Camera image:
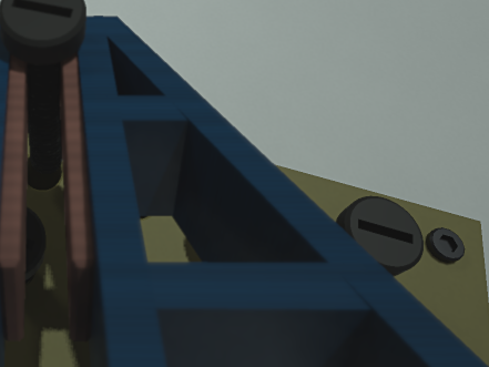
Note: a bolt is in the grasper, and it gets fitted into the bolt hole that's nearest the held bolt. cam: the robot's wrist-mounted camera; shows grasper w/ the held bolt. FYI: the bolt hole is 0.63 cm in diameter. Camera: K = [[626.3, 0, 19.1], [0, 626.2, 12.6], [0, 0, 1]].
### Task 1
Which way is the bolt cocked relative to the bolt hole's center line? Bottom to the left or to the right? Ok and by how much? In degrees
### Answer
Right, 1°

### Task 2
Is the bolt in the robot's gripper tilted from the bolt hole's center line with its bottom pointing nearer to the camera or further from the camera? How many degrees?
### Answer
Nearer, 3°

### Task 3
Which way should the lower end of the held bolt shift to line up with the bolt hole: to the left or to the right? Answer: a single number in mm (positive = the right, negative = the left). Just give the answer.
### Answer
-0.6

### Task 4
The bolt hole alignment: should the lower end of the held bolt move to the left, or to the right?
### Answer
Left

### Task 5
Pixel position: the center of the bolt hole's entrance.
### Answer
[42, 170]

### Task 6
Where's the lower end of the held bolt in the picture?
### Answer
[46, 159]

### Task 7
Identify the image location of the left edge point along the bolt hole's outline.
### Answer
[22, 169]

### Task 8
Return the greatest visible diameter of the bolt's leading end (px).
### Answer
31 px

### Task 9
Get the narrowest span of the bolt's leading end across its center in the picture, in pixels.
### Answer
29 px

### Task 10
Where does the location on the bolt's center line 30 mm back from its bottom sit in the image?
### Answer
[43, 47]

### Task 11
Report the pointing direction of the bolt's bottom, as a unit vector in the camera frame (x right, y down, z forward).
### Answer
[0.05, 0.62, 0.79]

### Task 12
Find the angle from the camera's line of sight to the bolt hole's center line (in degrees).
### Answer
21°

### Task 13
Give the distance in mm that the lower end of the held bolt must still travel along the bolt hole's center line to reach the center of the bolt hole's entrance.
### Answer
4.3 mm

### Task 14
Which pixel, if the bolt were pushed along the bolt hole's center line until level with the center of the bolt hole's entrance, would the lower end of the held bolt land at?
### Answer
[45, 170]

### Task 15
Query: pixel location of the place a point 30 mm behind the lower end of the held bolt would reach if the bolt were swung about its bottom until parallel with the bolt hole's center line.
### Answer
[49, 58]

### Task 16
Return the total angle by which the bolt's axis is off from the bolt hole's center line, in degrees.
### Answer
3°
